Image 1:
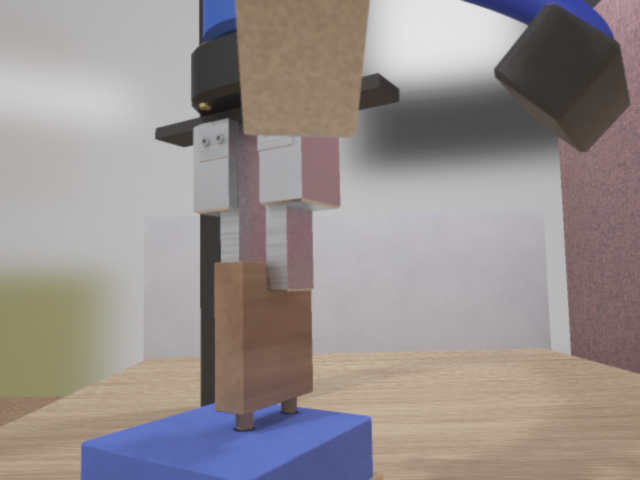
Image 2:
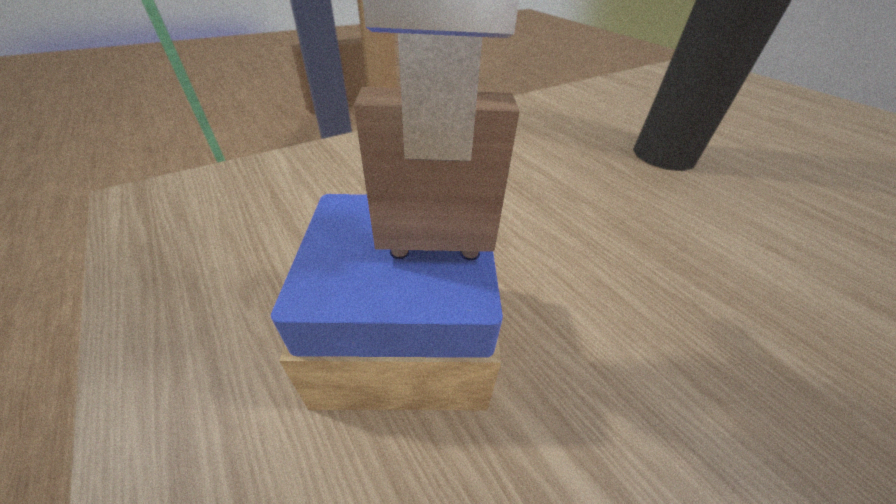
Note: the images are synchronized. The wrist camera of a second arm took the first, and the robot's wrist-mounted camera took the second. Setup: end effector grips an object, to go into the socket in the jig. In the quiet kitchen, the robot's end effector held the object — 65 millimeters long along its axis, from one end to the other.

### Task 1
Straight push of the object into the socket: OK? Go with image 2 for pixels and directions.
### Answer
Yes. It's lined up and straight, so push it straight in.
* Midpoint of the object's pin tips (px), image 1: (268, 419)
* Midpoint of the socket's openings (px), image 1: (268, 420)
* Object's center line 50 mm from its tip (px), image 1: (266, 298)
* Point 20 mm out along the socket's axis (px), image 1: (267, 371)
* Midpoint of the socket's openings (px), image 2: (435, 252)
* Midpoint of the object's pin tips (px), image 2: (435, 252)
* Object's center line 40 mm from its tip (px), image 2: (436, 170)
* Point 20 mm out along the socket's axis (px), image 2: (435, 216)
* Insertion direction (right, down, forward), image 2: [-0.04, 0.71, 0.70]
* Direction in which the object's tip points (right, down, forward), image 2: [-0.04, 0.71, 0.70]
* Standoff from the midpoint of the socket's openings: 0.1 mm
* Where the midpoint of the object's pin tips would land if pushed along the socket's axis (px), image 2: (435, 252)
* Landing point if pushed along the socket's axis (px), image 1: (268, 420)
